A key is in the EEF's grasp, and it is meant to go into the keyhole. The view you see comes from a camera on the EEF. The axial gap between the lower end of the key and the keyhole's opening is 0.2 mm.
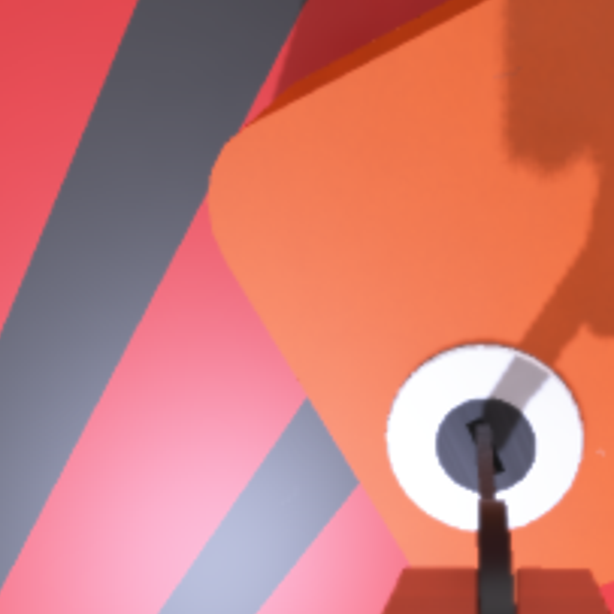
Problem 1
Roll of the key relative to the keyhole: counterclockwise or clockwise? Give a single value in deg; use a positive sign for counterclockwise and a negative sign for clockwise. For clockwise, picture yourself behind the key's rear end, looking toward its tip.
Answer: -23
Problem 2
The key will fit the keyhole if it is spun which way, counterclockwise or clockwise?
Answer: counterclockwise
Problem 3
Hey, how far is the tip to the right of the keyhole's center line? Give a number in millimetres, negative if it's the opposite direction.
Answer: -0.4
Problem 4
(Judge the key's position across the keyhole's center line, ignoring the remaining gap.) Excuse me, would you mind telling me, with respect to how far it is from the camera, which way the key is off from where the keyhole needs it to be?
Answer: Too near the camera
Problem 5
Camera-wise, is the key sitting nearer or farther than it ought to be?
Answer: nearer
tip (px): (483, 442)
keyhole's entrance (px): (485, 447)
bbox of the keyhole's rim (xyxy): [465, 417, 505, 476]
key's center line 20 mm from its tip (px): (488, 523)
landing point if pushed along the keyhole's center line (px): (483, 441)
